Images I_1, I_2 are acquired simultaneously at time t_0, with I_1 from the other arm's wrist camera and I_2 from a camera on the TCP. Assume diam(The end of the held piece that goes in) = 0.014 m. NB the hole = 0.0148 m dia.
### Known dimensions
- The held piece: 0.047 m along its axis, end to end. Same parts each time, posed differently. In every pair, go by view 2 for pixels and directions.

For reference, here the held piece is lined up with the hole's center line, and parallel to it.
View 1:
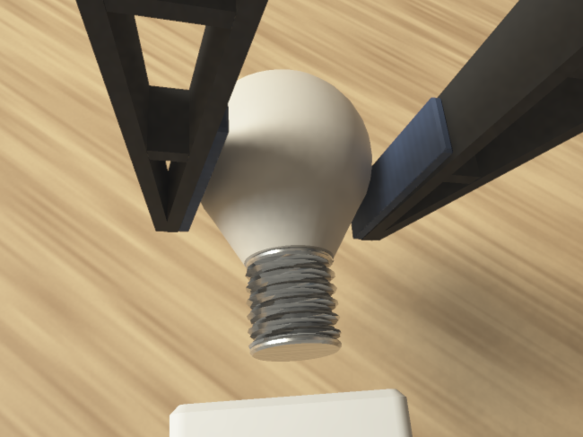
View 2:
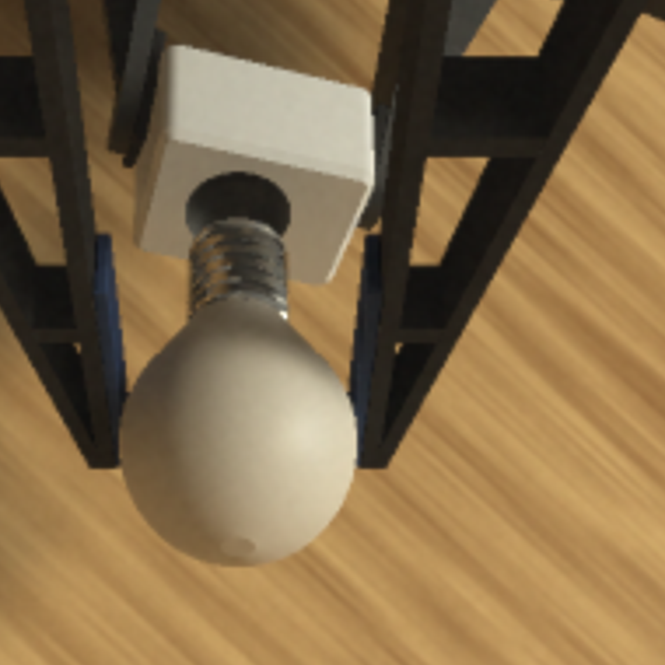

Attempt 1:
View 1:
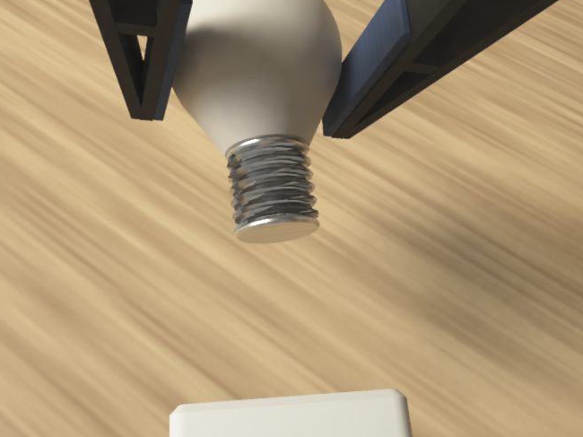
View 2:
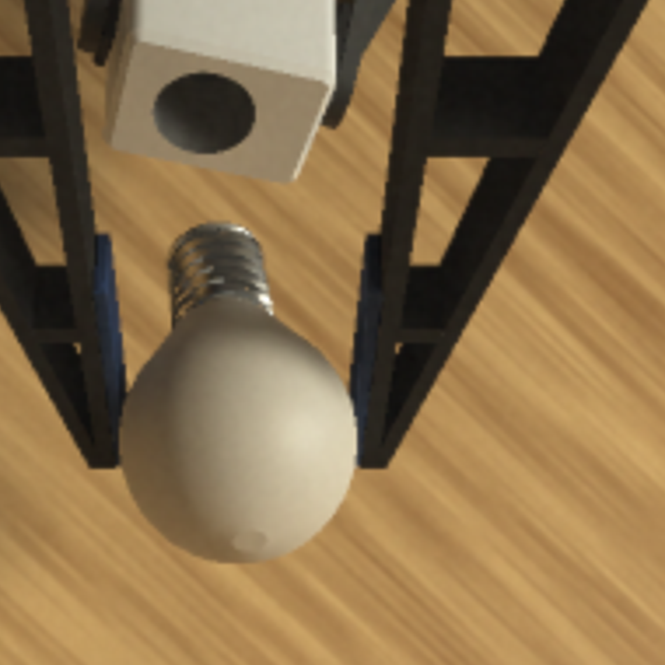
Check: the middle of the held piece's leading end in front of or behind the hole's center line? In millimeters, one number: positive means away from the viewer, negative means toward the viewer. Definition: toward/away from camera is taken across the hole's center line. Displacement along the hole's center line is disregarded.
-0.6

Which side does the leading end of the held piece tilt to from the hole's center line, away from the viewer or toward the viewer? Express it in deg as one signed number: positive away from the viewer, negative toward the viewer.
+7
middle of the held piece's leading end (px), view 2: (214, 259)
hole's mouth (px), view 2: (204, 114)
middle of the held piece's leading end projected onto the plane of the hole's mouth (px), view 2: (215, 111)

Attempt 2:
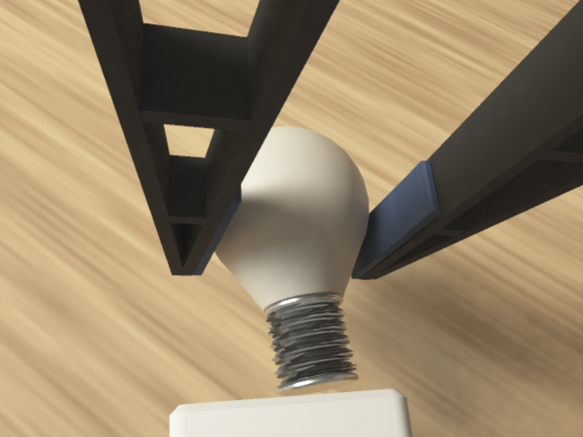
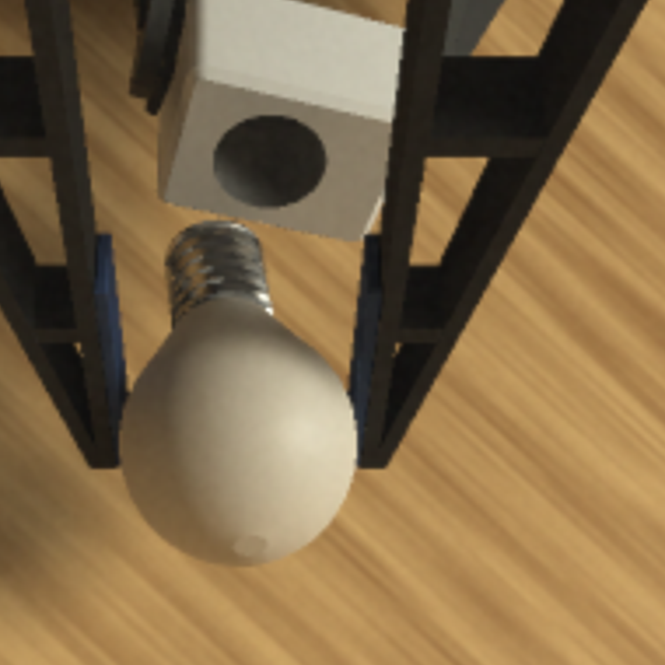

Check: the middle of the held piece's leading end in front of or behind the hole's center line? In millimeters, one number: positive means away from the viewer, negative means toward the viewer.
+11.9

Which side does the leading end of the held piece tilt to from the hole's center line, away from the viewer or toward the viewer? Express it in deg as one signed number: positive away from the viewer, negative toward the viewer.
0
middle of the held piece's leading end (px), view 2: (213, 256)
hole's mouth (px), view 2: (269, 163)
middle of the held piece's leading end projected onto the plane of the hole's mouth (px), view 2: (213, 234)

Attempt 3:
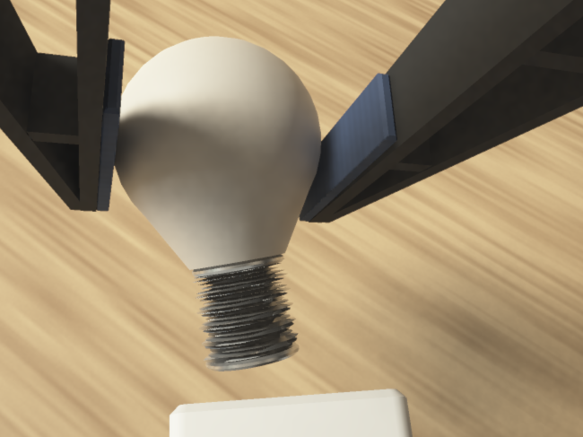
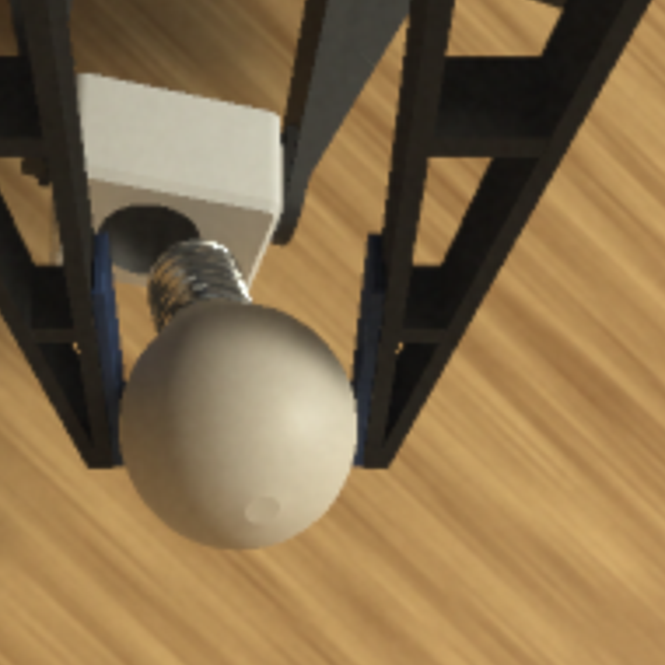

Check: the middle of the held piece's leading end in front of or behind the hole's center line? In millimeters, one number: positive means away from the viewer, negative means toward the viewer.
+0.1

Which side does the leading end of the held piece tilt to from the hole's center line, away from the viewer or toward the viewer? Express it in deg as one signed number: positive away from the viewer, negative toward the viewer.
+19
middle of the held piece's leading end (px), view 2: (193, 282)
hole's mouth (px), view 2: (149, 241)
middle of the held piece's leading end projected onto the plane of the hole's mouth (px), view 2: (193, 243)
